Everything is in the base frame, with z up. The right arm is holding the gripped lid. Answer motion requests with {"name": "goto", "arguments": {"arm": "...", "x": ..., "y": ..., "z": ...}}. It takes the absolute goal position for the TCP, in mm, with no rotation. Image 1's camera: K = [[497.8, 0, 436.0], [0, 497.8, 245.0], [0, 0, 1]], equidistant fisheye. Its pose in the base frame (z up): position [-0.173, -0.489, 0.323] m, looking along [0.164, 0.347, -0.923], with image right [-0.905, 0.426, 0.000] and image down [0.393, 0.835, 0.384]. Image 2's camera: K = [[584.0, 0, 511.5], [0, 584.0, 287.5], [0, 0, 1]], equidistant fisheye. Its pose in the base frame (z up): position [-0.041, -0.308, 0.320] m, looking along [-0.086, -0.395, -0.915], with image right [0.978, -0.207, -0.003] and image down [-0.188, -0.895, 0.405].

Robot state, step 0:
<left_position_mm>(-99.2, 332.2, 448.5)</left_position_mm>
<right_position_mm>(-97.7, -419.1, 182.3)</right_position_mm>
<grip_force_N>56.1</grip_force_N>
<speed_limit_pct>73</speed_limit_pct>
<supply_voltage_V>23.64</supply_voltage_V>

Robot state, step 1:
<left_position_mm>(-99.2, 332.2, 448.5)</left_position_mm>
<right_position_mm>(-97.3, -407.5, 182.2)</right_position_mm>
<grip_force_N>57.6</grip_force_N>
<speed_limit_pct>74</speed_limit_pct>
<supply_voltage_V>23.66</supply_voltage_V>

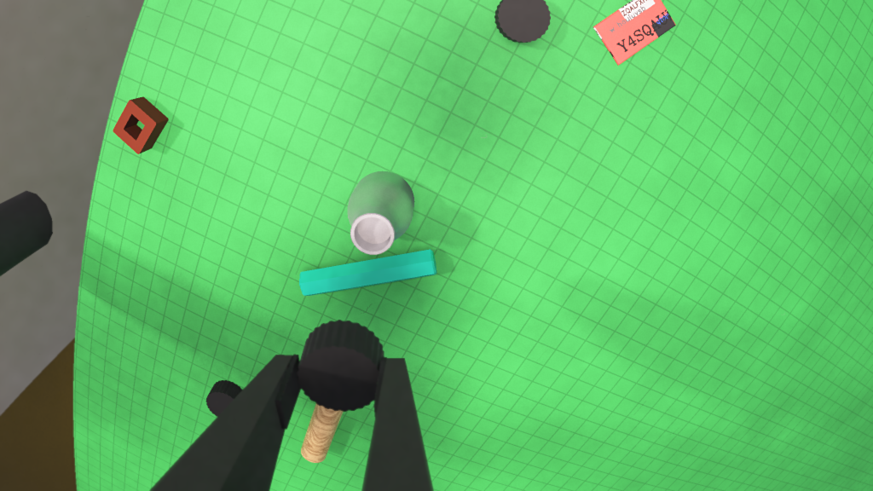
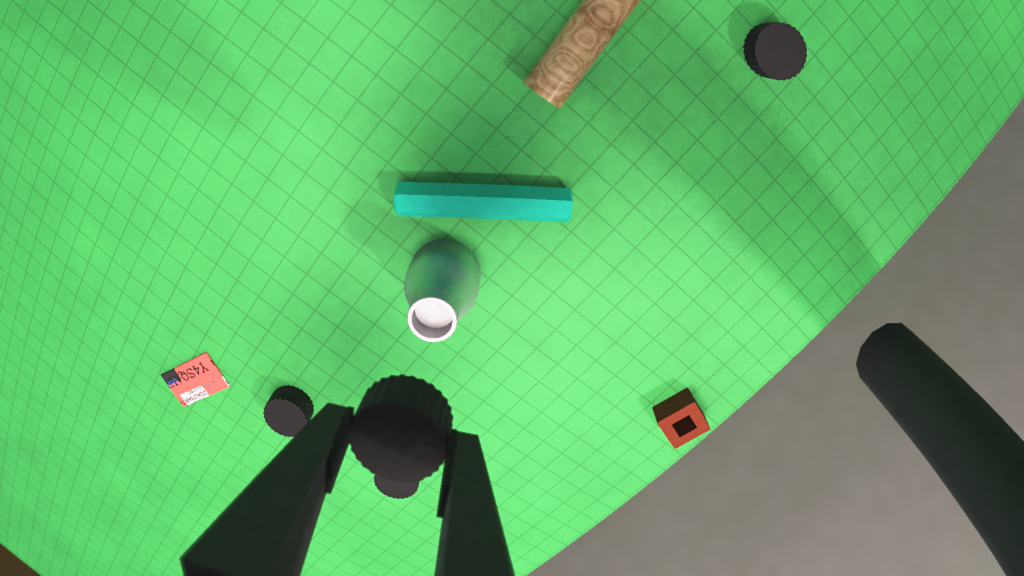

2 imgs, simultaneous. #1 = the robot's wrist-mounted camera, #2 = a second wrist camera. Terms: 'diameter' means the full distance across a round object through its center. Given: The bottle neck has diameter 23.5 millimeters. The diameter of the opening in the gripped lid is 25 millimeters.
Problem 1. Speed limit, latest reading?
74%
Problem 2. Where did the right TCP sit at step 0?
(-97.7, -419.1, 182.3)
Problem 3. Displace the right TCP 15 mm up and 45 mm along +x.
{"name": "goto", "arguments": {"arm": "right", "x": -52.3, "y": -407.5, "z": 197.2}}
